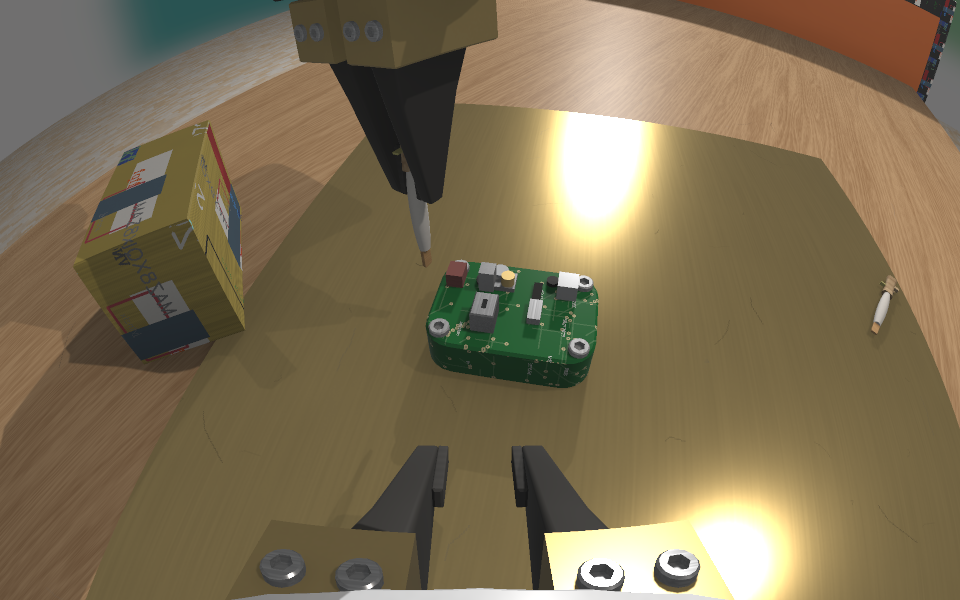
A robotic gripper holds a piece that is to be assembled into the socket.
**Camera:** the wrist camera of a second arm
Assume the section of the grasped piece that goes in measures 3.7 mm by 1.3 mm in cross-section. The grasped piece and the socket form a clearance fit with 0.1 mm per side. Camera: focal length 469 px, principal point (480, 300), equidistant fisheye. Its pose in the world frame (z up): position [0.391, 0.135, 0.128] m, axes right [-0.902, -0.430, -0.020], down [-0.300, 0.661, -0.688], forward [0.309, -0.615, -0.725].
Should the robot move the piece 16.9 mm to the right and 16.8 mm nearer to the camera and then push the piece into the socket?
Not yet. Tilt the piece's tail end 4.7 degrees nearer to the camera, pivoting on its bottom. Twist it 21.1 degrees anticlockwise, as seen from its tail end. Then make that move, and push it straight in.
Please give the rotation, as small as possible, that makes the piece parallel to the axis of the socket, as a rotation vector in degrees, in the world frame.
[-3, -4, 0]
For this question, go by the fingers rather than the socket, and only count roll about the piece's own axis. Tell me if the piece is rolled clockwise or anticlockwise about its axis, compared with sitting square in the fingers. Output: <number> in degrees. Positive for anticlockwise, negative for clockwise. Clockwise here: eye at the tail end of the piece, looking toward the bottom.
7.2
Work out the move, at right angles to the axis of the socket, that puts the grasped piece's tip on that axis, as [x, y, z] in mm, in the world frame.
[-23.1, 5.7, 0.0]
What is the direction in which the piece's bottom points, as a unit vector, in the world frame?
[-0.07, 0.05, -1.00]
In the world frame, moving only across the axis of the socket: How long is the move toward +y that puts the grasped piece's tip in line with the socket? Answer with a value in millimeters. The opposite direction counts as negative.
5.7
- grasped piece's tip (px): (427, 264)
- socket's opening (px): (484, 303)
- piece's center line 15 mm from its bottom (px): (421, 226)
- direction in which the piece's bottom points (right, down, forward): [0.06, 0.74, 0.67]
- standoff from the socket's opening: 2.7 mm
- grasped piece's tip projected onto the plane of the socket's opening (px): (428, 270)
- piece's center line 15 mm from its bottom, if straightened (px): (423, 228)
